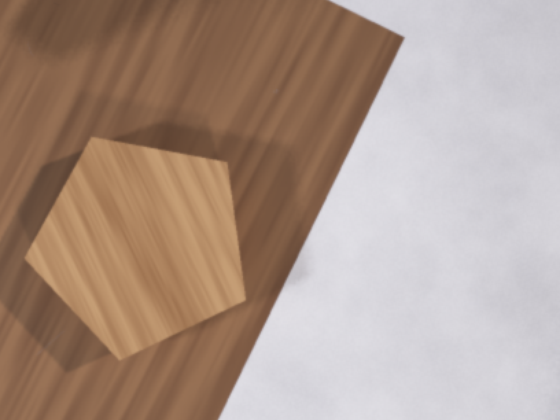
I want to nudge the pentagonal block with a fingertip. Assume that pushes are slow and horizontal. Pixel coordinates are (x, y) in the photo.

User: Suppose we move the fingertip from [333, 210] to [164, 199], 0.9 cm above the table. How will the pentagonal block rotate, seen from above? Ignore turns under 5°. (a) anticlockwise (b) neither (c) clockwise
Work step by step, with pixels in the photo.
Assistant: In the photo, it goes mostly left.
The center of mass is at [142, 242].
The push's line passes above the center of mass.
Pushing left, above the center of mass, turns it counterclockwise.
Answer: a
